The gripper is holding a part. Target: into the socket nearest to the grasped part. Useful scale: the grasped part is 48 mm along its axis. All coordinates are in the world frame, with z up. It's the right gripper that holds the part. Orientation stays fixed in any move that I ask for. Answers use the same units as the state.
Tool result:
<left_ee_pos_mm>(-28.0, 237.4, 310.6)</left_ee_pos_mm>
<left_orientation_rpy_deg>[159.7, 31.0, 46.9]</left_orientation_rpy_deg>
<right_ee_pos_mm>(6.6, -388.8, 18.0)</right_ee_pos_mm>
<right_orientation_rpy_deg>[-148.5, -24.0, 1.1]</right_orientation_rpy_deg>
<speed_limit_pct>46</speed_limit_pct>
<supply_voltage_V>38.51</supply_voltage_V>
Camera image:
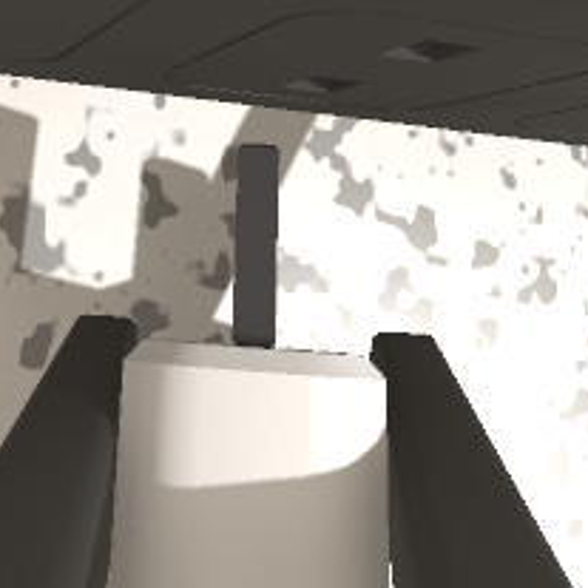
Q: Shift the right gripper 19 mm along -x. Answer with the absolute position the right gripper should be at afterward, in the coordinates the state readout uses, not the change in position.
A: (-12.4, -388.8, 18.0)
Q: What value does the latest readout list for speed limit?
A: 46%
